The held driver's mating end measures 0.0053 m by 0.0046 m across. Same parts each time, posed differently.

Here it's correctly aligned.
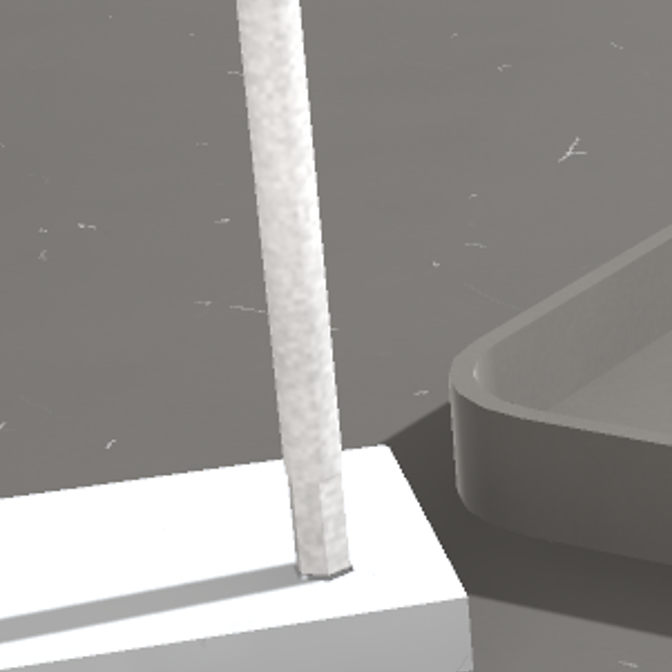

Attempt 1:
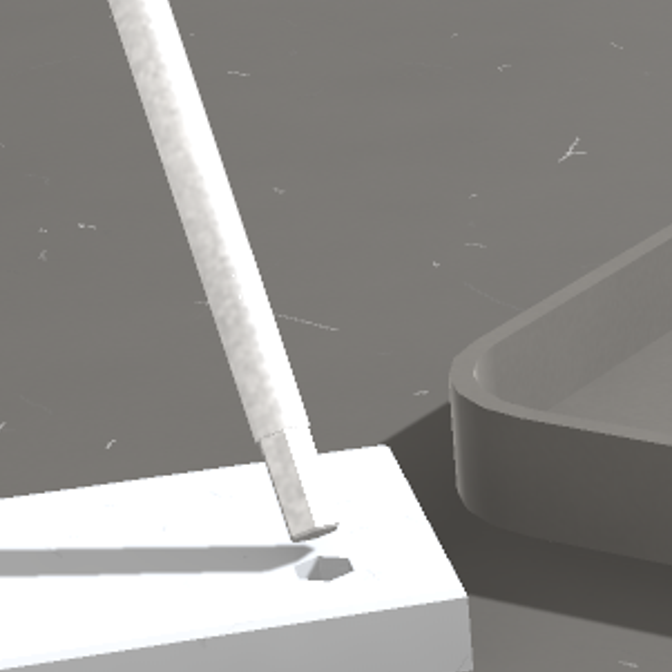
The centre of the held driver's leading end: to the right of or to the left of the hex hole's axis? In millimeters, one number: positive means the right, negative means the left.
-0.4
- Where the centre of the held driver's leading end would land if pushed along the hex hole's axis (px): (318, 552)

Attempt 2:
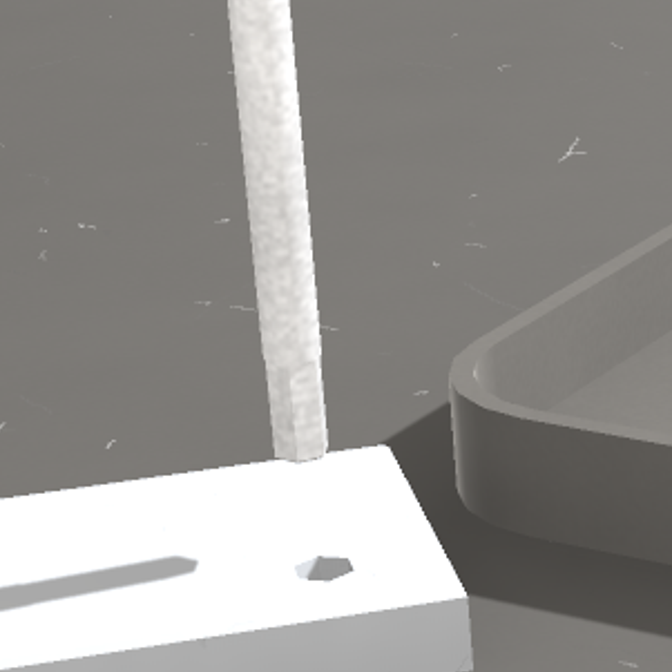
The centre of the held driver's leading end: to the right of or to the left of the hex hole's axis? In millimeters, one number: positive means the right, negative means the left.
-1.0
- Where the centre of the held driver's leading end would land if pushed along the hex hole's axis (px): (310, 541)

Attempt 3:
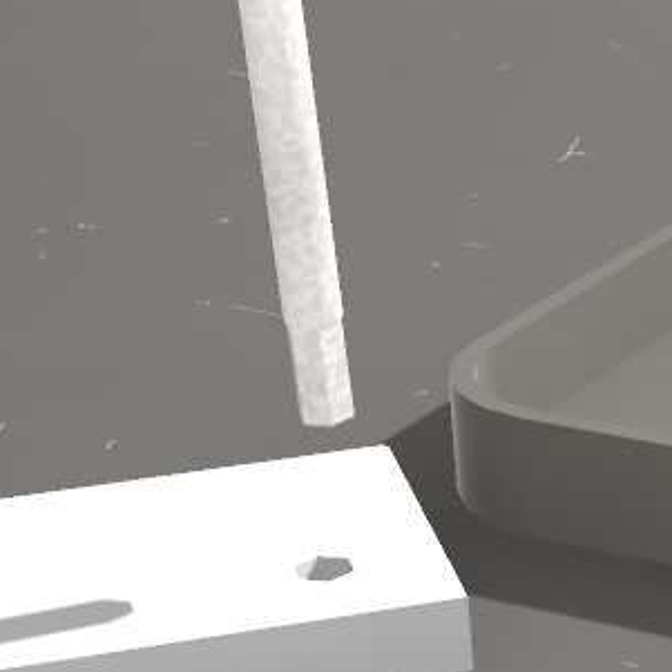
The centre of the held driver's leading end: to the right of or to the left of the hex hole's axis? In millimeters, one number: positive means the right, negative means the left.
+1.7
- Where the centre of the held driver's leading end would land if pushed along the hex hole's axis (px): (341, 565)

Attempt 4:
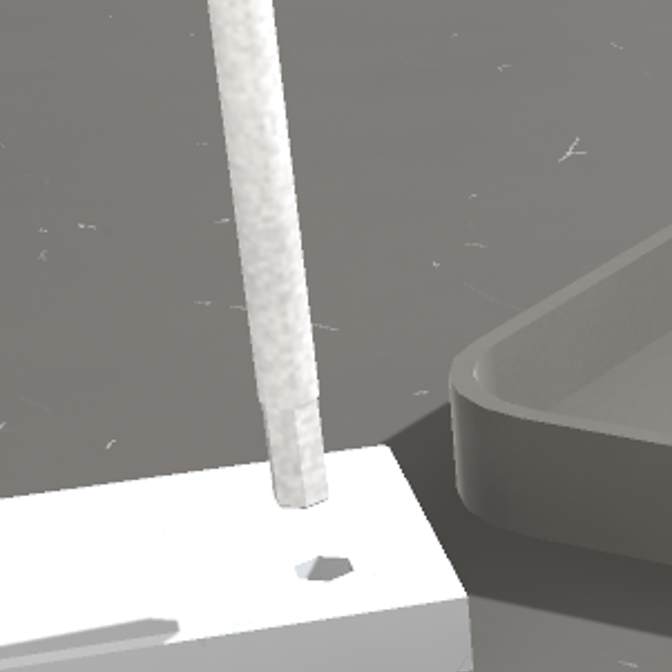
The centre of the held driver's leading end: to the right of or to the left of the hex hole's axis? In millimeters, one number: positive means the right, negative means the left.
-1.4
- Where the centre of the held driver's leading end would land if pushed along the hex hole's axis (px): (311, 598)

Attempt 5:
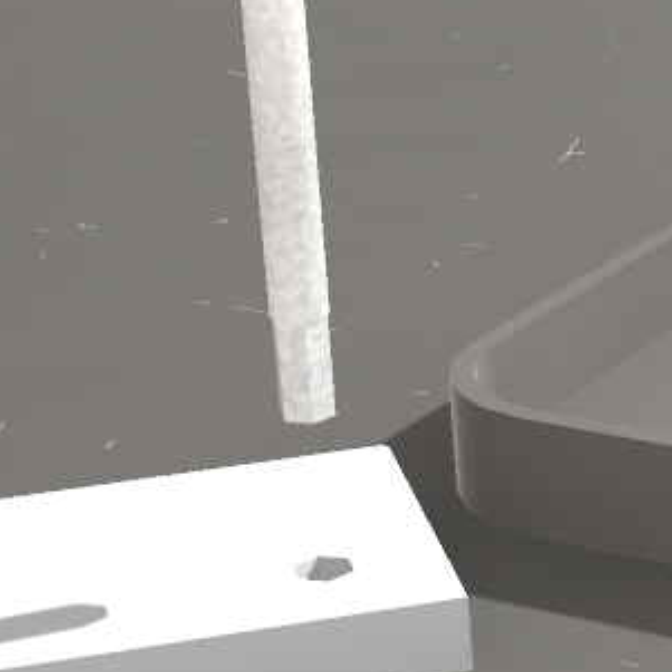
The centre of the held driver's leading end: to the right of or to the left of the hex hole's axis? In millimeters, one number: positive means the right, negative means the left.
0.0
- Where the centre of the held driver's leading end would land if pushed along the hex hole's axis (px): (323, 568)

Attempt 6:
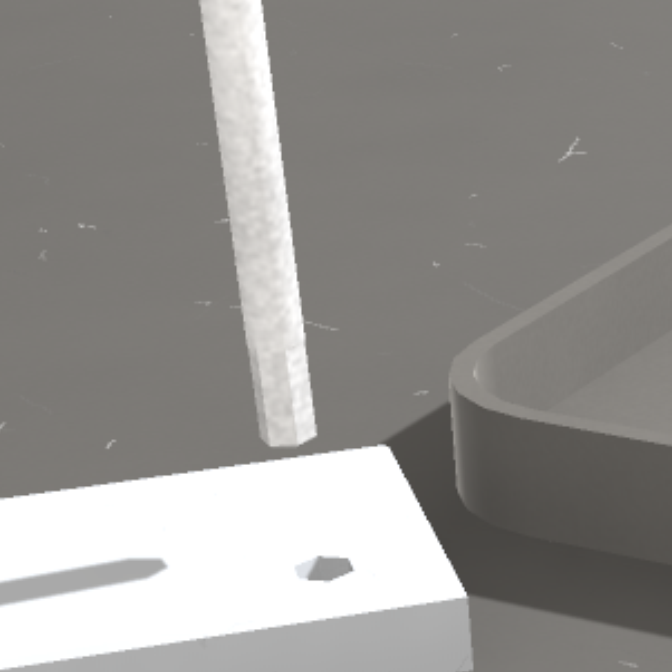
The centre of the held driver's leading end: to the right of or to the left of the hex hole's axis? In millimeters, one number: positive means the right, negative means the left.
-2.0
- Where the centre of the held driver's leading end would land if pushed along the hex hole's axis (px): (299, 538)

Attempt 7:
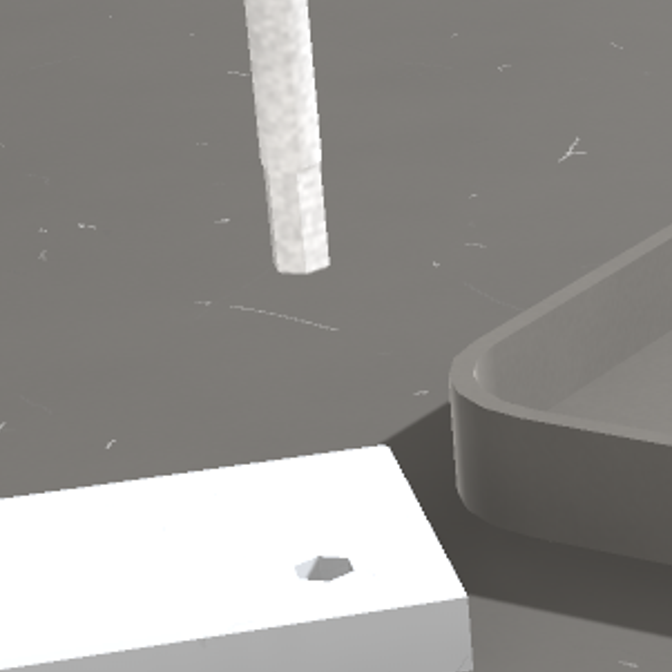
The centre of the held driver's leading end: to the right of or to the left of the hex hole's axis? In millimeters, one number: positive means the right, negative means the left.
+0.7
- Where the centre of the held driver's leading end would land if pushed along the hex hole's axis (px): (330, 560)
